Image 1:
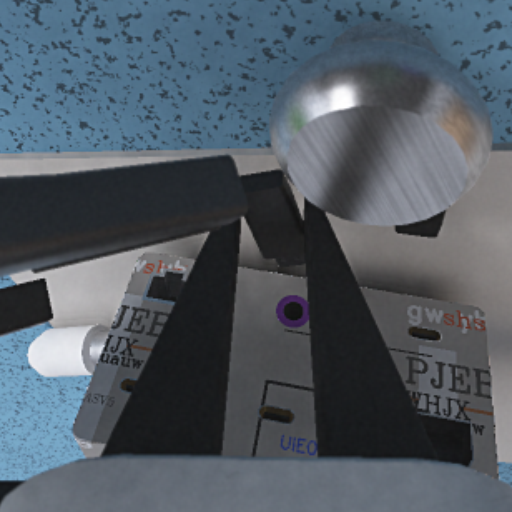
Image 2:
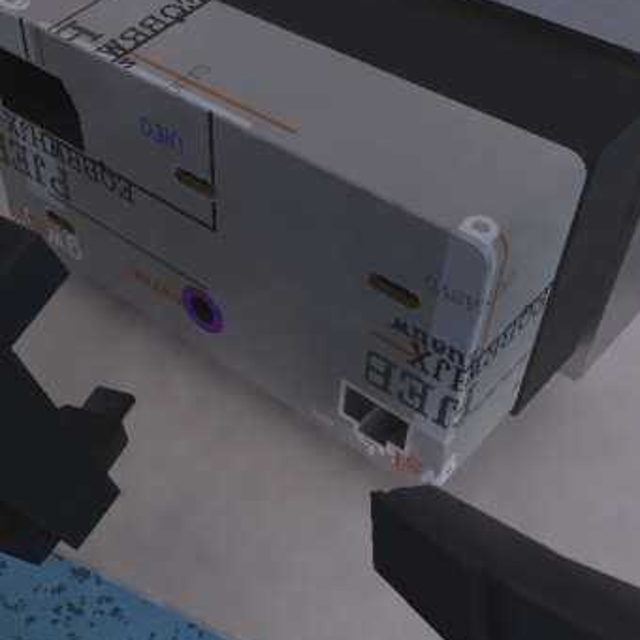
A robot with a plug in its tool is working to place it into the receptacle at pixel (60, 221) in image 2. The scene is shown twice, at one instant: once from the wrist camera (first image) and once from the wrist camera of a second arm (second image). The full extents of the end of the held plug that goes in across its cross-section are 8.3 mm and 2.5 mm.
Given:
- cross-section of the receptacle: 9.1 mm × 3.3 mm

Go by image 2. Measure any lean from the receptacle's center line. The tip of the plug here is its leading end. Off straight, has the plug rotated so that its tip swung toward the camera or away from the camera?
Away from the camera
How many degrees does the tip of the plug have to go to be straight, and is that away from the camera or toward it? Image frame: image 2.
11°, toward the camera
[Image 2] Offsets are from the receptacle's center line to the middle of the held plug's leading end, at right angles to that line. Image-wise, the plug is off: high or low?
Low
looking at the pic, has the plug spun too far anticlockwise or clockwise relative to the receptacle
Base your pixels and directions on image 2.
anticlockwise
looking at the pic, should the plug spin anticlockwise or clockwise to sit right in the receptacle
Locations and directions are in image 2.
clockwise
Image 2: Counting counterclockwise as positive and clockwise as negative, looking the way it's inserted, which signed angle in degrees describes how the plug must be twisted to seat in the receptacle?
-10°
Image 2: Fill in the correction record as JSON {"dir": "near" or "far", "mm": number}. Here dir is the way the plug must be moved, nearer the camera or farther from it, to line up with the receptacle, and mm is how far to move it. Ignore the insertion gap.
{"dir": "far", "mm": 24}
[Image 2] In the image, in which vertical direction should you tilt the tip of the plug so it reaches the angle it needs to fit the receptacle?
Down
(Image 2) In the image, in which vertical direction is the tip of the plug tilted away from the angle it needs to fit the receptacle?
Up
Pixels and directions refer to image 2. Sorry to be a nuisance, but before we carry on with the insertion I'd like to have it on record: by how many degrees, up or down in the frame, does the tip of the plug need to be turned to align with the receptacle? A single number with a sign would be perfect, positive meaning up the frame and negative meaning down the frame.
-11°
